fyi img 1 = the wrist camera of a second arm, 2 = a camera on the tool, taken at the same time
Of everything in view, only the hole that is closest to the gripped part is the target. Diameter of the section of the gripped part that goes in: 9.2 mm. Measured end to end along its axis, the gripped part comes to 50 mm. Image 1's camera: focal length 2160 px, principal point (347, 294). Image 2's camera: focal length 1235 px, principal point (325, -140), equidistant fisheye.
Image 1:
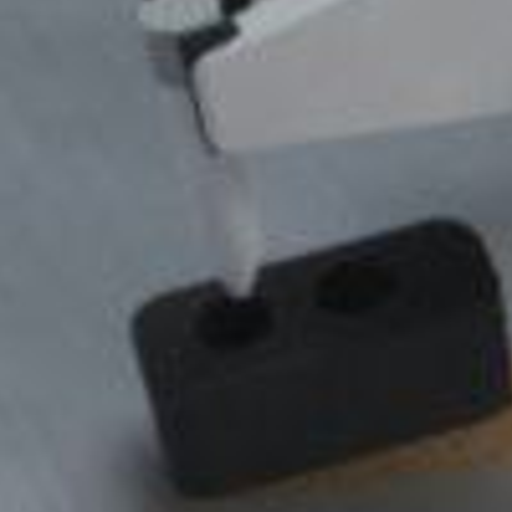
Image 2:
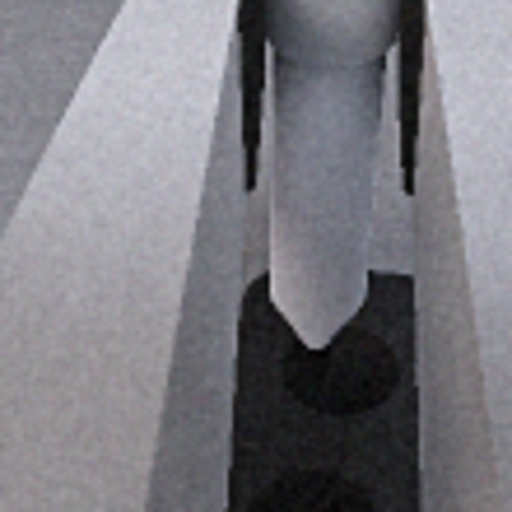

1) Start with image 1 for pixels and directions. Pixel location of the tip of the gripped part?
(241, 292)

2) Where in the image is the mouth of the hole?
(232, 321)

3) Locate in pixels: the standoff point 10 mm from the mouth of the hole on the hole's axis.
(220, 271)

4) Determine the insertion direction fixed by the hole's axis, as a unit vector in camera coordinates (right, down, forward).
[0.15, 0.74, 0.65]

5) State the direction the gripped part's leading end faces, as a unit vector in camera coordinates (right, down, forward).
[0.14, 0.76, 0.63]

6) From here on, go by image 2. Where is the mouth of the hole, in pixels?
(339, 367)

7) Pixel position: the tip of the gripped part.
(315, 340)

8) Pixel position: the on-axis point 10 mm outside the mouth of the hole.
(341, 307)

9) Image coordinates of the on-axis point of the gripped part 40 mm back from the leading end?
(330, 27)

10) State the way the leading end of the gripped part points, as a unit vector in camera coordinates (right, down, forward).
[-0.03, 0.87, 0.50]

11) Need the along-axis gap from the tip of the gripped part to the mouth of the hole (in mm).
7.0 mm

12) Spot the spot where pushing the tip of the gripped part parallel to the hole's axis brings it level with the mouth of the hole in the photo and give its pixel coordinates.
(315, 381)

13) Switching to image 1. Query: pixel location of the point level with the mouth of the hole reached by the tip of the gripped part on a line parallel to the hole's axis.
(249, 326)

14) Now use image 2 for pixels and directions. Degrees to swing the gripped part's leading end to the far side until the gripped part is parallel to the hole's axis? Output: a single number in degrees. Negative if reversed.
-1

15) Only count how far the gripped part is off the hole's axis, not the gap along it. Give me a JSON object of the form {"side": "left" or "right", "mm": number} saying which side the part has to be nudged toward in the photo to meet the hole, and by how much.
{"side": "right", "mm": 2.5}

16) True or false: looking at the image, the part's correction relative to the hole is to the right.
True

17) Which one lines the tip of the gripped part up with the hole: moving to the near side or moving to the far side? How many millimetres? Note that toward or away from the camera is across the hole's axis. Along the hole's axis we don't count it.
Far side, 1.9 mm

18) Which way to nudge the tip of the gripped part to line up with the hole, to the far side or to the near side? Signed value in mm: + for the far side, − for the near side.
+1.9
